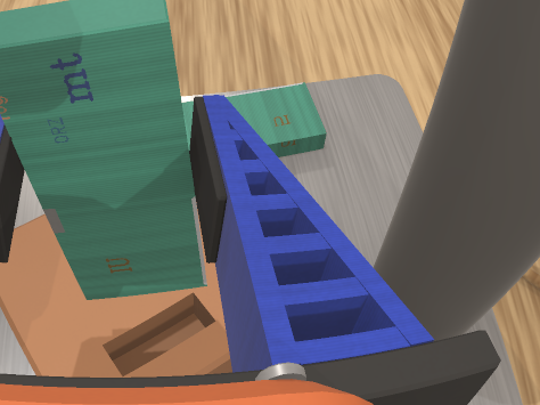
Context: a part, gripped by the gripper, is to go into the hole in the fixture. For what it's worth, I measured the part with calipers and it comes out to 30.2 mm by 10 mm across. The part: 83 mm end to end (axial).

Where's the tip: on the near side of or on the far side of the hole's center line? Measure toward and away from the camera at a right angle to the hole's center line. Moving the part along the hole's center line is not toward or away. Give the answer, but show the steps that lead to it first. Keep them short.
Tip at x=145, y=277, hole at x=159, y=334
Gap along the axis ≈ 35.2 mm
Pushed straight in, it lands at x=154, y=326
Its miss has a component of 8.0 px to the far side
Scale that way ≈ 2.96 px/mm
Offset = 8.0 / 2.96 = 2.7 mm
=> Far side
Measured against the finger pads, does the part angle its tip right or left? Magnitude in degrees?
11° right
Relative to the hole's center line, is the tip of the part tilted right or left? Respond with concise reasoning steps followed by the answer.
Tip at x=145, y=277
50 mm back along its center line: x=108, y=153
If it were straight, that would be at x=124, y=161
The difference has a component of 14.2 px left
At about 5.29 px/mm, that's 14.2 / 5.29 = 2.7 mm
Its back end leans asin(2.7 / 50) = 3° that way, so its tip points right
=> Right
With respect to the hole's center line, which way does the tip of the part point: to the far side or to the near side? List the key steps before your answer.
If it were straight, the part would be seen about 26° from end-on
It's seen about 30° from end-on
Its back end leans 30 - 26 = 4° to the far side, so its tip points to the near side
=> Near side
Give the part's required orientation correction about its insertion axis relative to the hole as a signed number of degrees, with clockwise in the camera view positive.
-28°
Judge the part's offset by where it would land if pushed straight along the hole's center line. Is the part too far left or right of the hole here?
left
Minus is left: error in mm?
-1.0 mm
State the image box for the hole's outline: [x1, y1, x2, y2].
[102, 292, 215, 376]
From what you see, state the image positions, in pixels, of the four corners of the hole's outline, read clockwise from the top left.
x=102, y=345, x=193, y=292, x=215, y=321, x=122, y=376
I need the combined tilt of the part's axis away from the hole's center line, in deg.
4
